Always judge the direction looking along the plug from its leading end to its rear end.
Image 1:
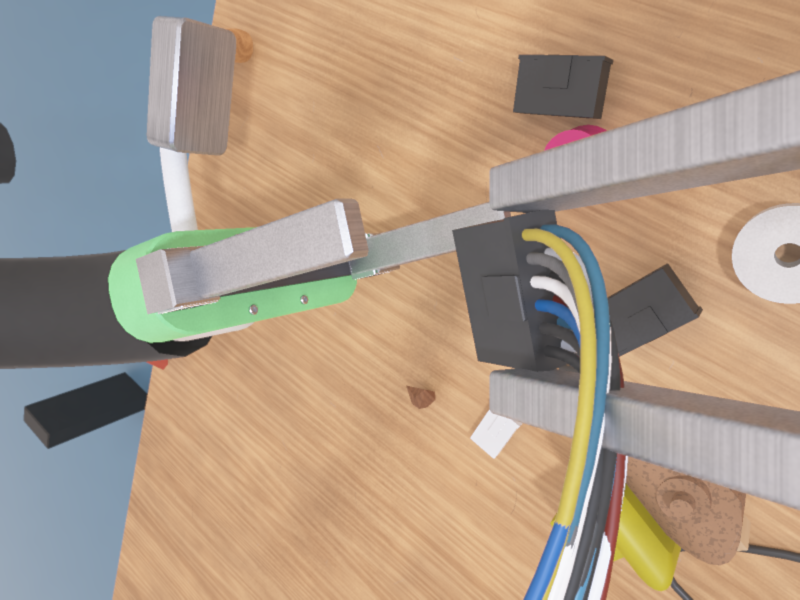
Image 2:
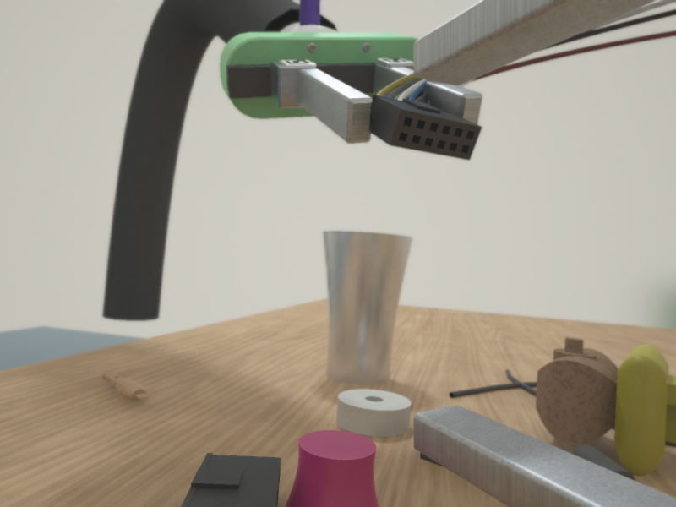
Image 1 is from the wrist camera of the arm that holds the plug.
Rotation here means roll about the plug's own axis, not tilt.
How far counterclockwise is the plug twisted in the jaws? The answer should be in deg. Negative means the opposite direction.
-13
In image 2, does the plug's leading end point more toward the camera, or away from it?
toward
